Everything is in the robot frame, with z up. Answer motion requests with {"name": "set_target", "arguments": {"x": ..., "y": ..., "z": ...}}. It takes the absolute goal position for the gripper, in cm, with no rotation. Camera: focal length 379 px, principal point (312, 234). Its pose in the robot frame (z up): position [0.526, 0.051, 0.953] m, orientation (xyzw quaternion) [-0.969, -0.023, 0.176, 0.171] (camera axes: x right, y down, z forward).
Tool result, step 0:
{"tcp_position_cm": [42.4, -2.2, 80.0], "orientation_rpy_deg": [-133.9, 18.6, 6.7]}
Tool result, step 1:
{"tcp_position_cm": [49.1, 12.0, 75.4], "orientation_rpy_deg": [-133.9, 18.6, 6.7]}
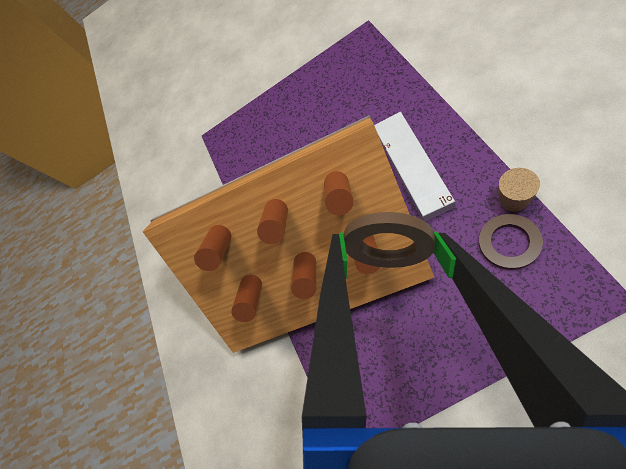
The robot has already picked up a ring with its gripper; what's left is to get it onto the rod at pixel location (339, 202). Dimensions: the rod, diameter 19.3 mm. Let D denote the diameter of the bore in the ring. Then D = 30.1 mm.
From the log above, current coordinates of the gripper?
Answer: [49.1, 12.0, 75.4]
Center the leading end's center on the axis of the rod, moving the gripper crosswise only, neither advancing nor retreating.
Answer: {"name": "set_target", "arguments": {"x": 46.8, "y": 11.8, "z": 76.2}}
